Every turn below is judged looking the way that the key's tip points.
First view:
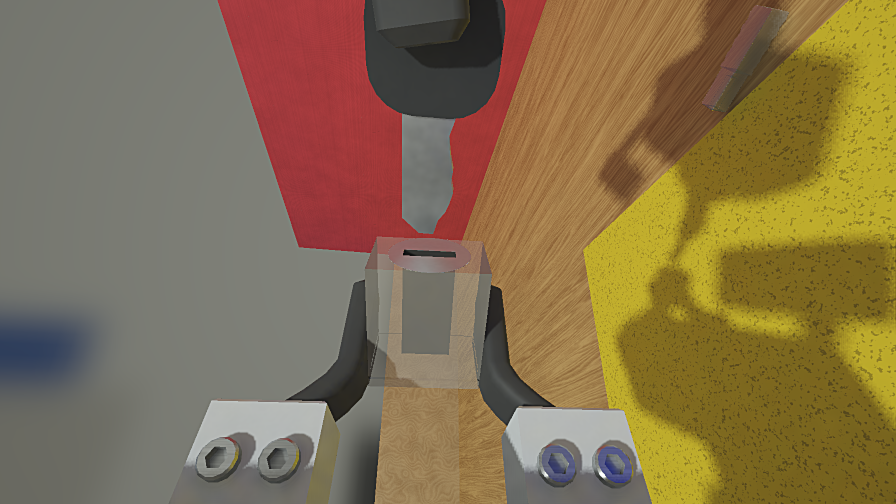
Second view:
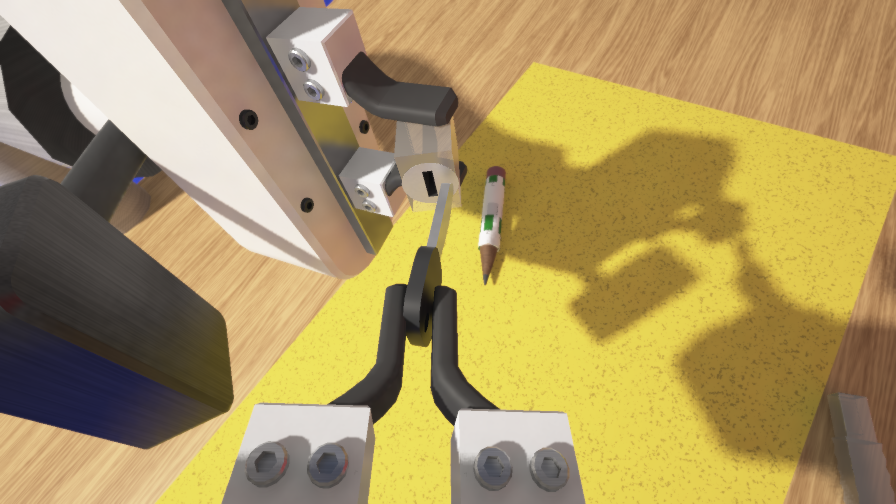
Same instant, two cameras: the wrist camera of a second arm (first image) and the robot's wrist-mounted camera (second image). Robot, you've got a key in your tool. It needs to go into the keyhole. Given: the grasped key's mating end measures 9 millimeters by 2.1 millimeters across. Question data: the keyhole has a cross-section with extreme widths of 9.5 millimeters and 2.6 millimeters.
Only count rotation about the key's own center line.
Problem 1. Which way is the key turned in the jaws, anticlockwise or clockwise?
Anticlockwise

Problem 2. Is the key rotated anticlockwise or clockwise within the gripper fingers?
Anticlockwise

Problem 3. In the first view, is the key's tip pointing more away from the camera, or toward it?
Away
